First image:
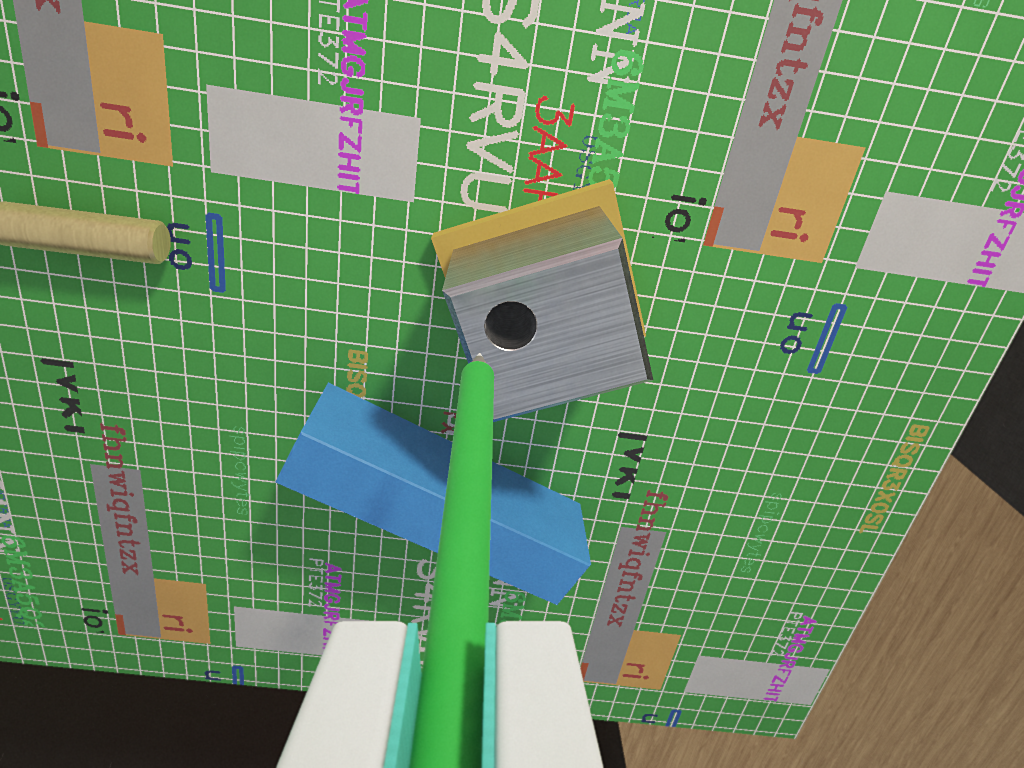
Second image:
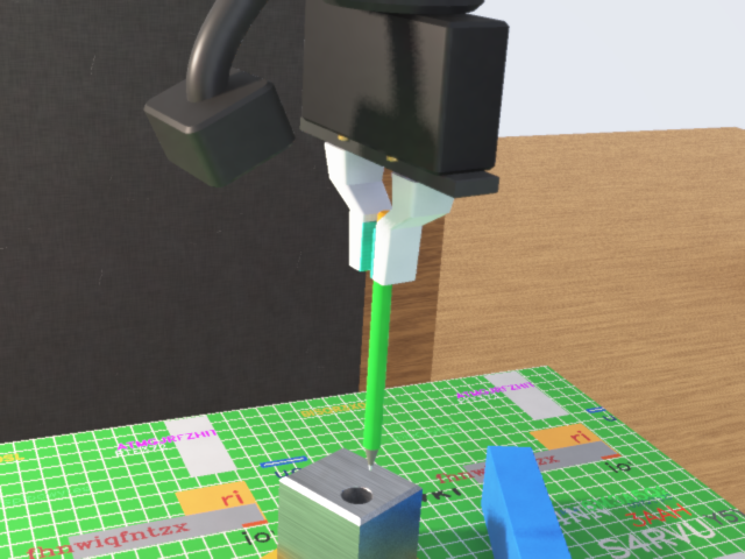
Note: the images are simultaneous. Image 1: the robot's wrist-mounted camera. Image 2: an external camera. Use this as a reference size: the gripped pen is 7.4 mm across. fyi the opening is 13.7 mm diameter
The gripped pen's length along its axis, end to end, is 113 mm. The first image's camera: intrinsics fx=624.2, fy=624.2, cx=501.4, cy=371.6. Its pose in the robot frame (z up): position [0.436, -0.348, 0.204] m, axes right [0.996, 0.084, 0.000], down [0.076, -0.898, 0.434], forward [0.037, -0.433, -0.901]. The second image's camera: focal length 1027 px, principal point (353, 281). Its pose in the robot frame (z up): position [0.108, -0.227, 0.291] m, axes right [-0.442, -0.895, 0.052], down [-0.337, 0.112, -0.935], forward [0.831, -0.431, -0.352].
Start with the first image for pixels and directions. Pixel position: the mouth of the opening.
(510, 326)
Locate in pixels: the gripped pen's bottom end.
(479, 354)
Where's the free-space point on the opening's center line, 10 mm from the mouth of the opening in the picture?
(511, 341)
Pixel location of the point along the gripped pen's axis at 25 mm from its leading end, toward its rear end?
(475, 404)
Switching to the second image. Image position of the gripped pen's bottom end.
(370, 470)
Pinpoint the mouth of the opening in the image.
(356, 495)
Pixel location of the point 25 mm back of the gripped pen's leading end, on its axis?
(373, 417)
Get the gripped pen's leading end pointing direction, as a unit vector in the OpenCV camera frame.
[-0.05, 0.93, 0.35]
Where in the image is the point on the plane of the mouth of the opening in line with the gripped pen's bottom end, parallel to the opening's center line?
(368, 503)
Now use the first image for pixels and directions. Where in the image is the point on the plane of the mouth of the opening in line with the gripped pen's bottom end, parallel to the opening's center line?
(481, 329)
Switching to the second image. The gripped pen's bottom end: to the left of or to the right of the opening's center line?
right
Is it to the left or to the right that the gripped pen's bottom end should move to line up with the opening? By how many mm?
left, 5.0 mm
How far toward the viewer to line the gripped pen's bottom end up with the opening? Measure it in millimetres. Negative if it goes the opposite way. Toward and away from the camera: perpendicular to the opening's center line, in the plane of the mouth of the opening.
-6.0
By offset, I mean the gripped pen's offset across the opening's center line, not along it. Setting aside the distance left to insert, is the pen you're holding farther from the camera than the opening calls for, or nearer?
Nearer
